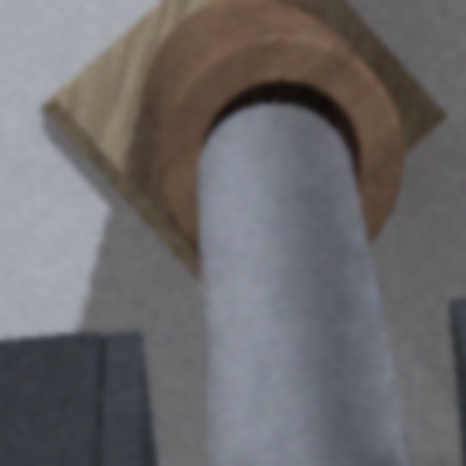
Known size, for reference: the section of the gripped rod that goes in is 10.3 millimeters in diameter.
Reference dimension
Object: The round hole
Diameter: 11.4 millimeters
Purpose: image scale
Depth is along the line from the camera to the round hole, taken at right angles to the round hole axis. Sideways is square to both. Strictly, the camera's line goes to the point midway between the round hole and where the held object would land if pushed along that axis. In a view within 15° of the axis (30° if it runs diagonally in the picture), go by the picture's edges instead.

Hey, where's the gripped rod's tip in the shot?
(274, 177)
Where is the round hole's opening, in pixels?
(281, 160)
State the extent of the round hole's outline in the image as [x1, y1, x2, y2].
[200, 79, 361, 241]
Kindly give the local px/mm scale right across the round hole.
14.3
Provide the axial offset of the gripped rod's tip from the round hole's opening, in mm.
7 mm
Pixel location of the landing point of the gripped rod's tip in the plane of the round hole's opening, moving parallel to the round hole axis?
(261, 151)
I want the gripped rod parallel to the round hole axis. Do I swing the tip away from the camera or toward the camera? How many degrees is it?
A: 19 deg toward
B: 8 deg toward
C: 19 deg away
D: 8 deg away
D
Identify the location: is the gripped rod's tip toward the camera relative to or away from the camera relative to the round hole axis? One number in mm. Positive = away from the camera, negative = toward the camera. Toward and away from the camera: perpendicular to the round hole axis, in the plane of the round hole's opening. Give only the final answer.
-1
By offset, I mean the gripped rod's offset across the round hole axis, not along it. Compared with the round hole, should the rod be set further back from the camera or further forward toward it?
Further back
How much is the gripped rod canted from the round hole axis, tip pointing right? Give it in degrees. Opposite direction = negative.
+8
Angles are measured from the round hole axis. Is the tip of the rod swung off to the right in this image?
Yes.
